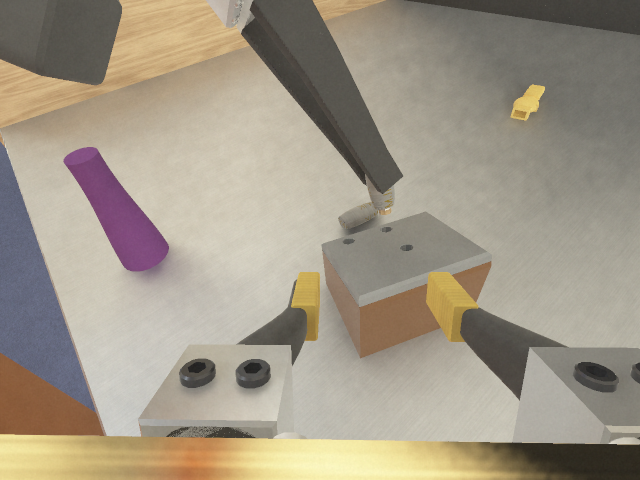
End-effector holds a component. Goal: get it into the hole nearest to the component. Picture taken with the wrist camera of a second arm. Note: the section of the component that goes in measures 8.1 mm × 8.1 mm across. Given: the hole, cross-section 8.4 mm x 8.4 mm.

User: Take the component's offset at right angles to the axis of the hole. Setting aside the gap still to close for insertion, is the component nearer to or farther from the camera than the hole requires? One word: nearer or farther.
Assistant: nearer
